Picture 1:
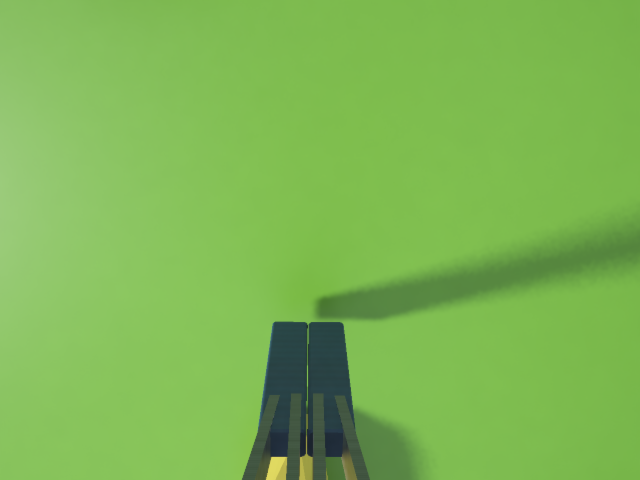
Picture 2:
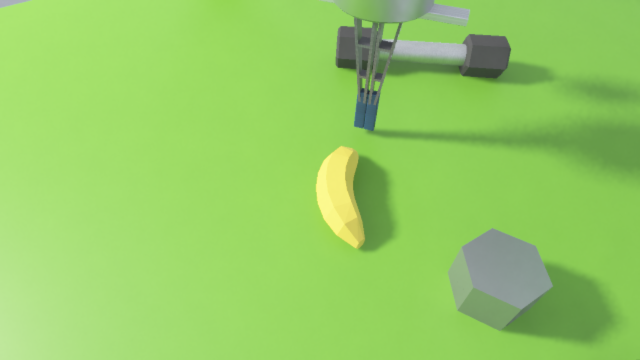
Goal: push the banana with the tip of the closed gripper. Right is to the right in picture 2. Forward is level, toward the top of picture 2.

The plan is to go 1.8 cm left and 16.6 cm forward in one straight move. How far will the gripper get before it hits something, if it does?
About 9.4 cm
